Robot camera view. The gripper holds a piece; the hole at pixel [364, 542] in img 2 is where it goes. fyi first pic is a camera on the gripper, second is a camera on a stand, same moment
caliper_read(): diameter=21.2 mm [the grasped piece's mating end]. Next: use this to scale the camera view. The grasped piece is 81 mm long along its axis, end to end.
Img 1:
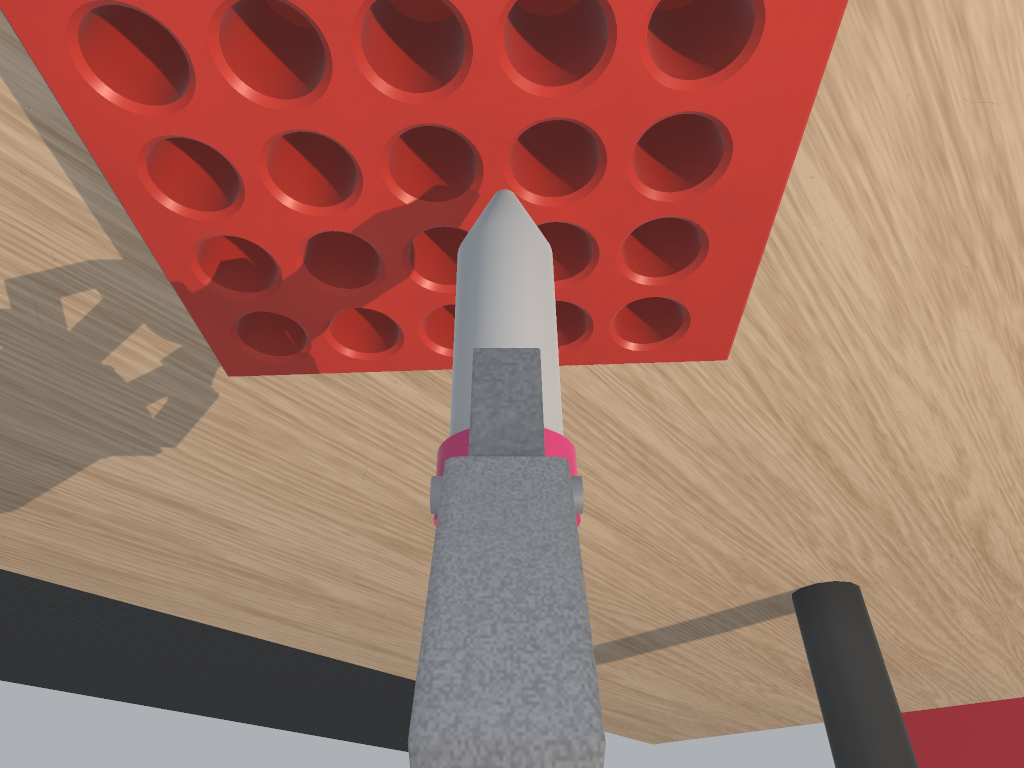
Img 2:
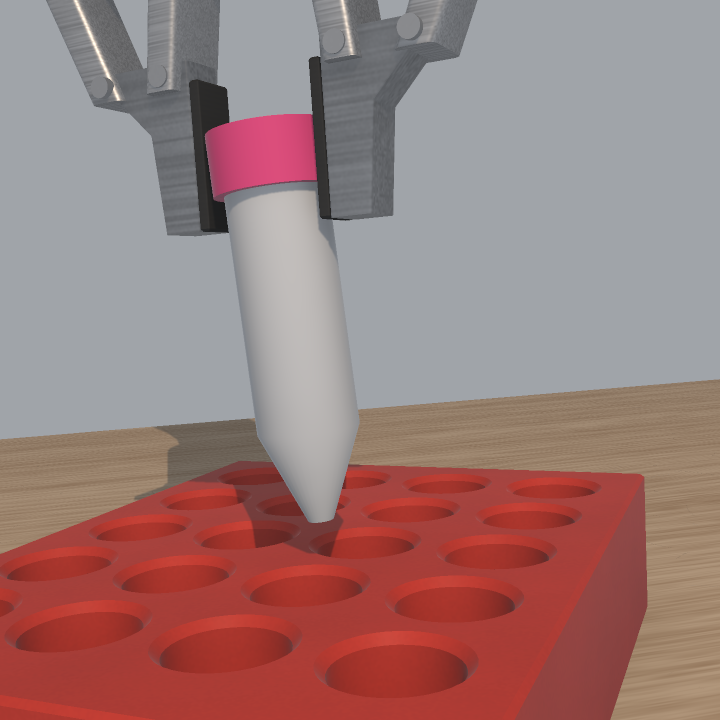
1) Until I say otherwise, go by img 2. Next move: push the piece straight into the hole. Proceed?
No. Tilt the piece's back end 4.6° right and 2.1° closer to the camera, pivoting on its leading end. Move the piece 9.1 mm right and 15.3 mm farther from the camera. Then guide it straight in.
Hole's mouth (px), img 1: x=432, y=170
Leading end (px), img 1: x=504, y=198
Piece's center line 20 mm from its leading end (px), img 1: x=505, y=260
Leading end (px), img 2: x=321, y=519
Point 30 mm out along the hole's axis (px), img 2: x=358, y=409
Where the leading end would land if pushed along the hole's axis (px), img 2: x=323, y=564
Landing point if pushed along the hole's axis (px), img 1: x=504, y=173

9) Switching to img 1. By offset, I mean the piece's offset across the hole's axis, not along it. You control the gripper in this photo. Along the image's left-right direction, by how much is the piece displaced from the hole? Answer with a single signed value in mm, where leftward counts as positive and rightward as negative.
-17.8 mm

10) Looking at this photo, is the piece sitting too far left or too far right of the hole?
It's sitting too far right.
